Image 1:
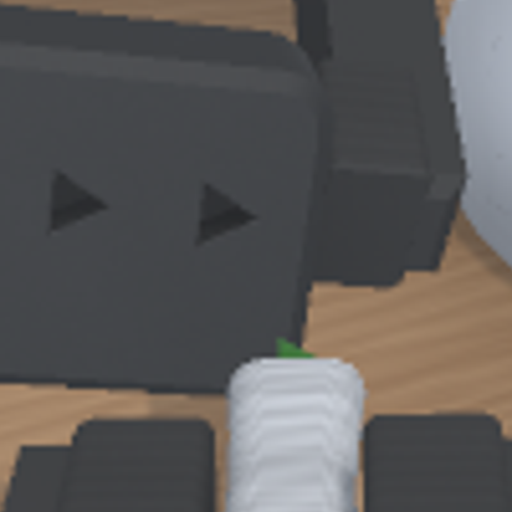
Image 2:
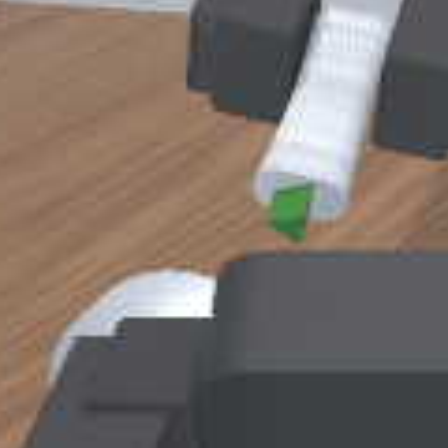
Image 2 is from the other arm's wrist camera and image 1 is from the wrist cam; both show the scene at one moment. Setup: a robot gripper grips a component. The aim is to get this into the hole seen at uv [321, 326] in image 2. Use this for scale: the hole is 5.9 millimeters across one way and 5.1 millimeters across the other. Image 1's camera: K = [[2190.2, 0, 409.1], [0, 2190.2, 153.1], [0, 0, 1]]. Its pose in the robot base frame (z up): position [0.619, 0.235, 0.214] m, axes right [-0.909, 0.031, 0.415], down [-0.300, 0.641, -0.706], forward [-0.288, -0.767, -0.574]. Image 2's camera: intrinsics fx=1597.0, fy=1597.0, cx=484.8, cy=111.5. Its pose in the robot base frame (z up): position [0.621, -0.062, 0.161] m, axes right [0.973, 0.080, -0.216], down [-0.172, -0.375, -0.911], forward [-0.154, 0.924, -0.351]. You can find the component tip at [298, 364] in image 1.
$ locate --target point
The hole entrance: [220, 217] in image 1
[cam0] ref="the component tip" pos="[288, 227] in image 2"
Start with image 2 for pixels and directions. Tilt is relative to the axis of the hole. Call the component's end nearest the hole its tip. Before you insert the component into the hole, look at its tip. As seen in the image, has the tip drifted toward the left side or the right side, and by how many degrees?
The left side, 9 degrees
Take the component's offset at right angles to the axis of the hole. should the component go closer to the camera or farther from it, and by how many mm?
closer to the camera, 6.9 mm
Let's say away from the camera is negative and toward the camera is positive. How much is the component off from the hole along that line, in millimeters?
-6.9 mm
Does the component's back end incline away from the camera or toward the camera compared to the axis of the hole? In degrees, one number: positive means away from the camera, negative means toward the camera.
+3
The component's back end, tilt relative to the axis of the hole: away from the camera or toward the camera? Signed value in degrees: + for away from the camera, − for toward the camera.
+3
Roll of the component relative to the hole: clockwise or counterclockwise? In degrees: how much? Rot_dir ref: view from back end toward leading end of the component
counterclockwise, 9°
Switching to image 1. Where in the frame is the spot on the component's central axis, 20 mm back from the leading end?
[292, 482]
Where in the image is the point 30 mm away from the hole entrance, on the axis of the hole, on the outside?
[257, 343]
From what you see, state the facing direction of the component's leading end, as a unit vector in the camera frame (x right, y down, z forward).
[-0.02, -0.37, 0.93]
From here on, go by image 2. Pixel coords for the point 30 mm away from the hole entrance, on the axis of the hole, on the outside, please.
[339, 123]
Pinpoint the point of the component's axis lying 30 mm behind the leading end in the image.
[343, 68]
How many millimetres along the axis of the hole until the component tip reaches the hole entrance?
19.1 mm
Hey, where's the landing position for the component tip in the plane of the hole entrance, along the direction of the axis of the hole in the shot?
[273, 361]
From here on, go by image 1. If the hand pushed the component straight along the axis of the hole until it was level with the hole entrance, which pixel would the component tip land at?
[271, 283]
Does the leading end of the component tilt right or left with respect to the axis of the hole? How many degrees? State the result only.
right, 9°
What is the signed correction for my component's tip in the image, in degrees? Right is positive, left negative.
-9°
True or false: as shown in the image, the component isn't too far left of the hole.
True
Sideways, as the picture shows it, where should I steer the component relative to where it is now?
Further left
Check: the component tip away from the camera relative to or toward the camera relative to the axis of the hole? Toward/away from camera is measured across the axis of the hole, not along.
away
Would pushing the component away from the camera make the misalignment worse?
Yes
